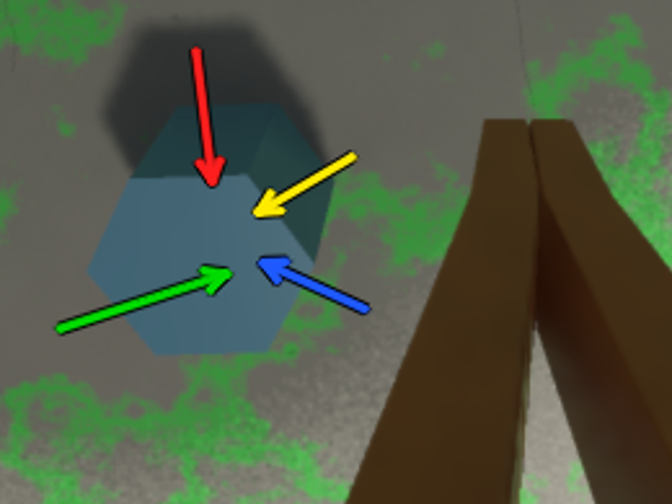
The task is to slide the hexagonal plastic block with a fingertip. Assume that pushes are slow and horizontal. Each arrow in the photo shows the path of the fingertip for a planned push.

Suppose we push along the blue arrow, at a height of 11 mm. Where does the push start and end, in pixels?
From (365, 309) to (263, 262)

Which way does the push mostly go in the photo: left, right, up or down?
left

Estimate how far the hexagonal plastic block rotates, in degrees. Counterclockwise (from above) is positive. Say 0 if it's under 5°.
-17
